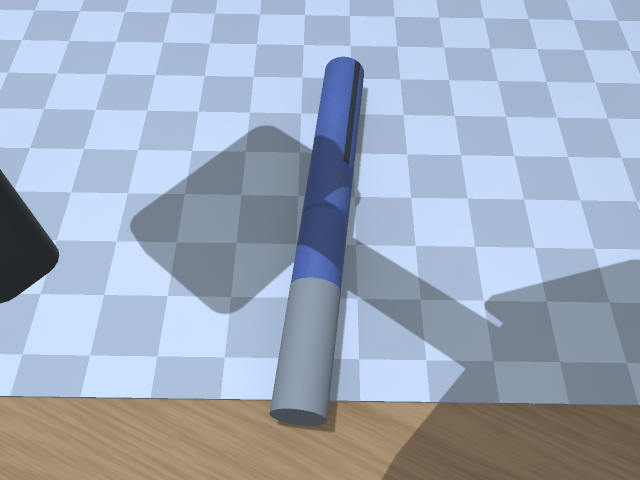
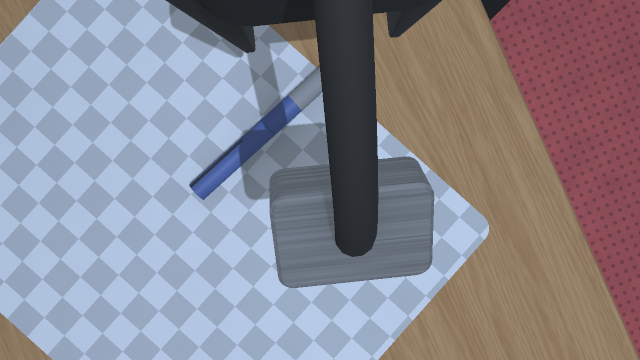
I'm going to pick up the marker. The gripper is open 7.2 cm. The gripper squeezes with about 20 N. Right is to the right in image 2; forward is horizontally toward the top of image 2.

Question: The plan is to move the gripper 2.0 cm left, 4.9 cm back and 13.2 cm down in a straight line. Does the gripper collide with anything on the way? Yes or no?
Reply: Yes
